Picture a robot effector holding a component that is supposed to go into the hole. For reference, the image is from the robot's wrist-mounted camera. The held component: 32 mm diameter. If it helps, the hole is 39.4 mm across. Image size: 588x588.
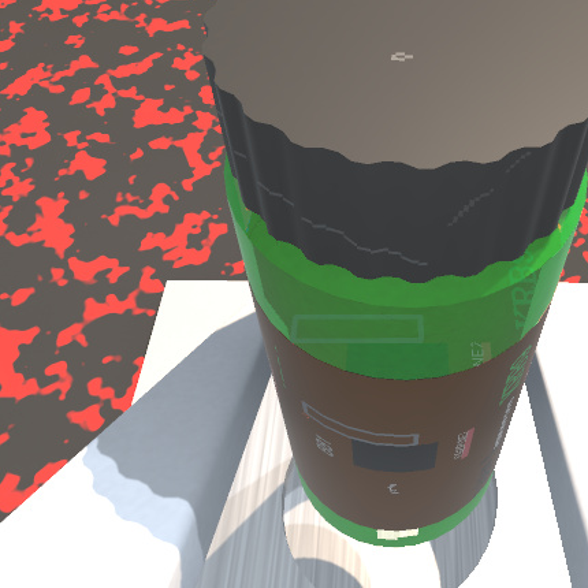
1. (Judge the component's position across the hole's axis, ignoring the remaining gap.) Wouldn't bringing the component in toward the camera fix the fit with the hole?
Yes
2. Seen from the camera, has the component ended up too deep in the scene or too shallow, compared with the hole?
Too deep
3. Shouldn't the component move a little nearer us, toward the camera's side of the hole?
Yes
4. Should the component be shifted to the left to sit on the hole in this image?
Yes
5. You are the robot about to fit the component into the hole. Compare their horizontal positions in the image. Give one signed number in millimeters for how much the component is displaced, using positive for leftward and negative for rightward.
-0.7 mm
